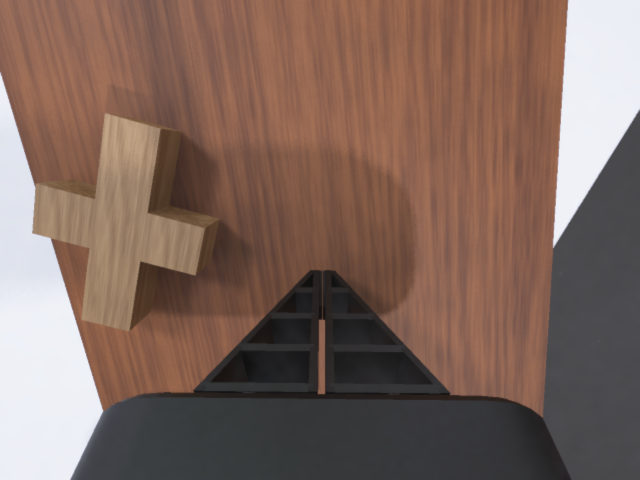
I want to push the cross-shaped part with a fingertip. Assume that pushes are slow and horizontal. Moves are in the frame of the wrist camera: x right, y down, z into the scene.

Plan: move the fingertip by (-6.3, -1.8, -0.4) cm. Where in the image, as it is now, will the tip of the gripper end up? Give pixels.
(160, 231)

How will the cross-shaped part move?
It slides along with almost no turn.
